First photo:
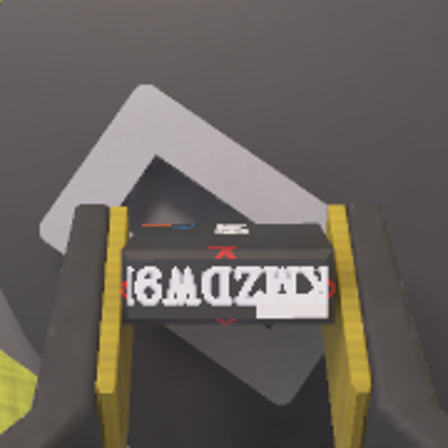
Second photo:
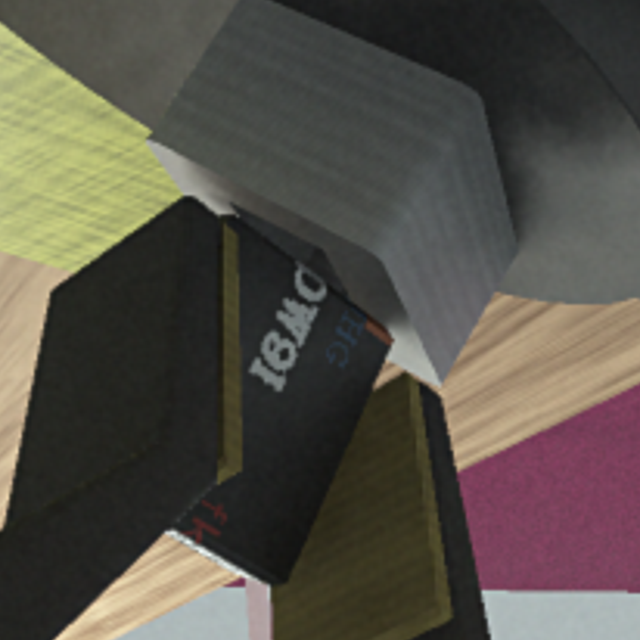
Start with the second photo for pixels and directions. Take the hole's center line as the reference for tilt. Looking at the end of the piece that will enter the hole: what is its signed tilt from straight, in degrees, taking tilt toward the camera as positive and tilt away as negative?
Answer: -5°
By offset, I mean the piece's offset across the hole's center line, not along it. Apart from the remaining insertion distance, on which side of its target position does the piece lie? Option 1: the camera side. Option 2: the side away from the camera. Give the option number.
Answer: 1
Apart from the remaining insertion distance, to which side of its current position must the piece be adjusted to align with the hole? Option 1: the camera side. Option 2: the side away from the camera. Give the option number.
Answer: 2
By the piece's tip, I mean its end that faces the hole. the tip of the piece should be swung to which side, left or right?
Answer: right
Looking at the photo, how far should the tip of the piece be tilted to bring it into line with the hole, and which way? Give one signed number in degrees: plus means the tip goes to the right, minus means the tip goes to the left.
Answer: 6°
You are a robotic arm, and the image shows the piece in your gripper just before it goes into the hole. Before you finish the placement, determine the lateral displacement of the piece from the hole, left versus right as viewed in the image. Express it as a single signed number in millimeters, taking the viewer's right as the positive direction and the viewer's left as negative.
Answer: -1 mm
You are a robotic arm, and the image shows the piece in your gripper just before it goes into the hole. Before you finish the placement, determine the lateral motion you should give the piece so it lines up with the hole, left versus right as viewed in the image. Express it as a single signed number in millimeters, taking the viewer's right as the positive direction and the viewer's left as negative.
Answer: +1 mm
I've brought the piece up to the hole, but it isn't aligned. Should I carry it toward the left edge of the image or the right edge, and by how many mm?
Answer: The right edge, 1 mm
